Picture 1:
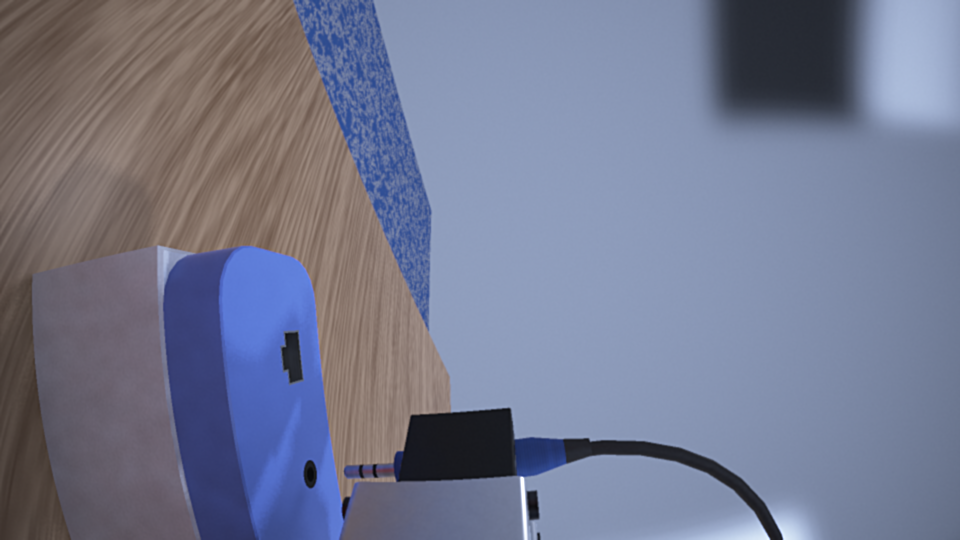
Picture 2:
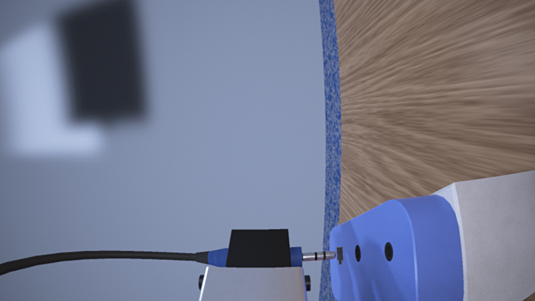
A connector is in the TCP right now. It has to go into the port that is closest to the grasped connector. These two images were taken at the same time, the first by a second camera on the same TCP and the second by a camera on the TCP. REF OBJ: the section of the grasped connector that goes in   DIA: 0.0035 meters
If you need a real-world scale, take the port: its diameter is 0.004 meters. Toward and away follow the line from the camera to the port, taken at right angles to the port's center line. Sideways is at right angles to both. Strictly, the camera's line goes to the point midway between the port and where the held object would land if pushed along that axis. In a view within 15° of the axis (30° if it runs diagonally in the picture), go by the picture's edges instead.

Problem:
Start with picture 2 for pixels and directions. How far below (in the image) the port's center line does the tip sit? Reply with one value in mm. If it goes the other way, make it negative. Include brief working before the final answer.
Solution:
Tip at (335, 254), port at (357, 253)
Gap along the axis ≈ 9.7 mm
Pushed straight in, it lands at (357, 252)
Its miss has a component of 1.2 px up in the image
Scale that way ≈ 2.31 px/mm
Offset = 1.2 / 2.31 = 0.5 mm
Final answer: -0.5
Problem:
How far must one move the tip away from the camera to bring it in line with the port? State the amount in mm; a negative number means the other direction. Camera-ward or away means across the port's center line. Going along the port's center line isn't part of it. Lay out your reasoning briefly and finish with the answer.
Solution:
Picture 2: tip at (335, 254), port at (357, 253)
Picture 1: tip at (345, 471), port at (310, 474)
Let g be the gap along the axis, d the offset away from picture 2's camera, and s the offset downward in picture 2
s ≈ -0.5 mm
In picture 2 it looks 9.5 mm out along the axis: 0.95 g + 0.32 d = 9.5
In picture 1 it looks -0.9 mm across the axis (down is positive): -0.93 d + 0.37 s = -0.9
Solving: g = 9.7 mm, d = 0.8 mm
Final answer: -0.8
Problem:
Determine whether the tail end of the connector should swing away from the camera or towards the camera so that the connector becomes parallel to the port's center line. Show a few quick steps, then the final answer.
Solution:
If it were straight, the connector would be seen about 76° from end-on
It's seen about 79° from end-on
Its tail end leans 79 - 76 = 3° away from the camera, so its tip points towards the camera
Final answer: towards
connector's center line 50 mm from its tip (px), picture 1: (553, 453)
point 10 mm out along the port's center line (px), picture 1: (346, 475)
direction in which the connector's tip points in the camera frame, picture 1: [-0.99, 0.15, 0.06]
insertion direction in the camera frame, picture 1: [-0.99, 0.11, 0.06]
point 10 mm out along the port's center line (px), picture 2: (335, 255)
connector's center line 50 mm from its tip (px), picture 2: (215, 258)
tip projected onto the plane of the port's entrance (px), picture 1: (310, 470)
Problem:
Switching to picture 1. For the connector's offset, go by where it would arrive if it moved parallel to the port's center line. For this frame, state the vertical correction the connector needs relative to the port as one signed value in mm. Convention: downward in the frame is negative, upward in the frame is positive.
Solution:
-0.9 mm
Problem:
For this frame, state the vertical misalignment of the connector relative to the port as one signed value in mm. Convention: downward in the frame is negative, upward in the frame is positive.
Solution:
+0.9 mm
